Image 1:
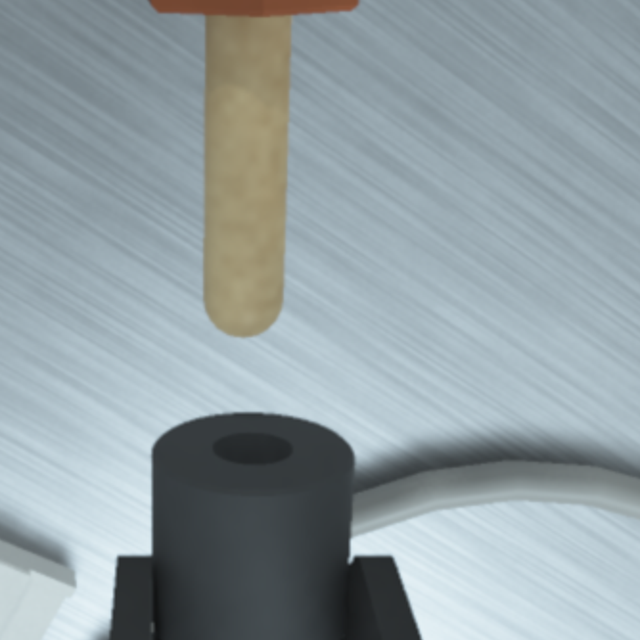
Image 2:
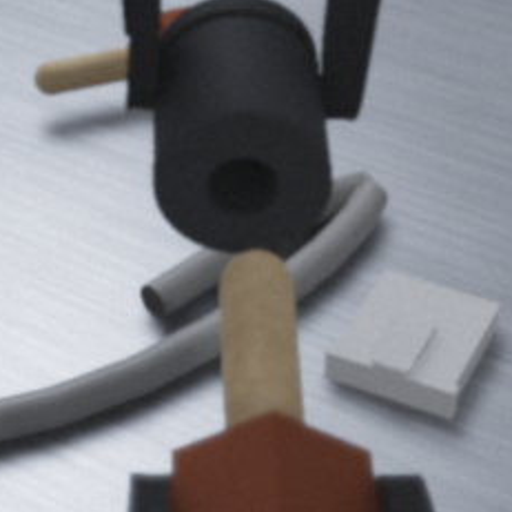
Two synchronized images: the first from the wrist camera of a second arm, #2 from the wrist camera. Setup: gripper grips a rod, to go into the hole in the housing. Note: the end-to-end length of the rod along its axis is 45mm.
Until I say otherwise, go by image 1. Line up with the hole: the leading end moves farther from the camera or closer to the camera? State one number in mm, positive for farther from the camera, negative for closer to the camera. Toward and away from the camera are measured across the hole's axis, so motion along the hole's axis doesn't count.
-1
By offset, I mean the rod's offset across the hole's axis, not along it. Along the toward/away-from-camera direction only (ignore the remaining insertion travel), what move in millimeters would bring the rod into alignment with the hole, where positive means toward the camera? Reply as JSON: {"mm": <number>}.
{"mm": 1}
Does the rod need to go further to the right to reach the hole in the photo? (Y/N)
Y
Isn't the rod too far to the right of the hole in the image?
No
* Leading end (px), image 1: (242, 335)
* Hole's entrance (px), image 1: (252, 448)
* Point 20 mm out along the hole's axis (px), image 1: (257, 229)
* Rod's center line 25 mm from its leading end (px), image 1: (247, 42)
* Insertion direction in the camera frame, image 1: [0.00, 0.93, 0.36]
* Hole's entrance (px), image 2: (242, 186)
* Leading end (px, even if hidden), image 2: (255, 263)
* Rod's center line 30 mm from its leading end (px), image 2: (269, 506)
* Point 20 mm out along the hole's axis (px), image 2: (249, 322)
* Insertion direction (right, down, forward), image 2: [0.01, -0.64, 0.77]
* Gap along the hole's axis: 10 mm
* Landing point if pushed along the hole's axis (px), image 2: (251, 197)
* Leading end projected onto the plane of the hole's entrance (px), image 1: (240, 442)
